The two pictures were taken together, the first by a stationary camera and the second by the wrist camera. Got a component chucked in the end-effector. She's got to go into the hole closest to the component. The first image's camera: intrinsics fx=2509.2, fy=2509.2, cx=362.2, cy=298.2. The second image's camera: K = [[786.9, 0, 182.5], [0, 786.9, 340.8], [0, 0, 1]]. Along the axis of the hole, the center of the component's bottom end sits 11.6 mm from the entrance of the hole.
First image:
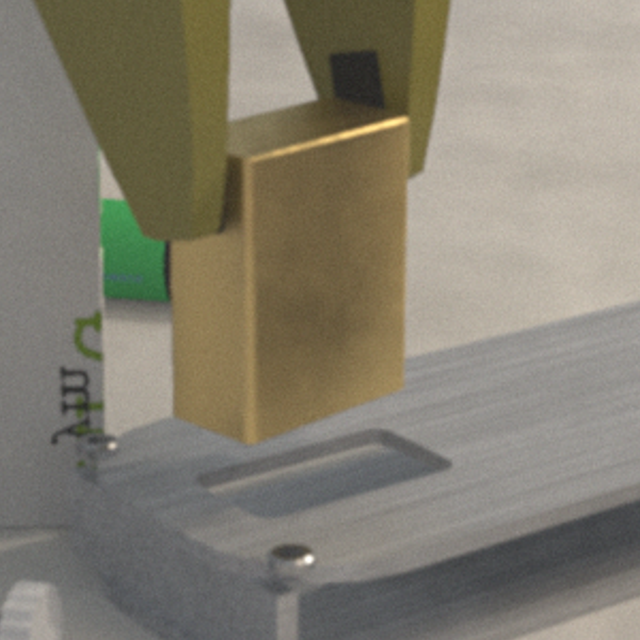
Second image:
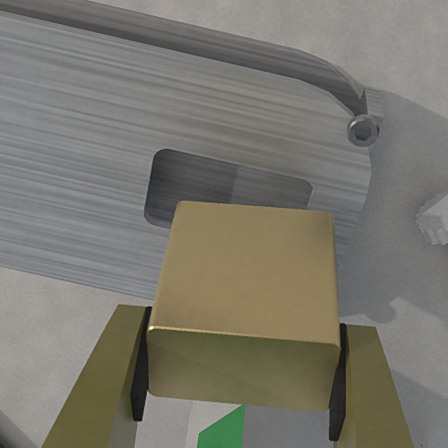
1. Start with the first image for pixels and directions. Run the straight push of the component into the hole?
Not yet. Twist the component 10° clockwise, as seen from its back end. Shift the component 0.005 m right and 0.004 m away from the camera. Then push it straight in.
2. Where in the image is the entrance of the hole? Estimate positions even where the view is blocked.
(324, 471)
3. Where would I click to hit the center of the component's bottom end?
(290, 401)
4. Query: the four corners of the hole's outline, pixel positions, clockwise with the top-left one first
(185, 477), (380, 425), (461, 465), (264, 522)
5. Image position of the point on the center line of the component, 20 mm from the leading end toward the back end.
(290, 258)
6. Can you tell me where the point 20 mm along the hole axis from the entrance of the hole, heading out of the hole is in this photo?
(325, 332)
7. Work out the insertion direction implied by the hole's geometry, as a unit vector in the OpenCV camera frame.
[-0.01, 0.95, 0.32]
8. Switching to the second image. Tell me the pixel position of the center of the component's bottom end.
(252, 239)
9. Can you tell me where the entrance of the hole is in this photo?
(226, 203)
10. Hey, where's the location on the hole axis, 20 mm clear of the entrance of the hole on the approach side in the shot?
(218, 259)
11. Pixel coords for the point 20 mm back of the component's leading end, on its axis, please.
(246, 302)
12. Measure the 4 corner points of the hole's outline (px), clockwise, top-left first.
(155, 145), (317, 182), (291, 256), (141, 222)
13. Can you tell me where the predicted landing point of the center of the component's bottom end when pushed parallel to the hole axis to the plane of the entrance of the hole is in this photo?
(255, 208)
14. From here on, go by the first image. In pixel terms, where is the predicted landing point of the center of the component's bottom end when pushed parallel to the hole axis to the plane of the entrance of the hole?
(290, 482)
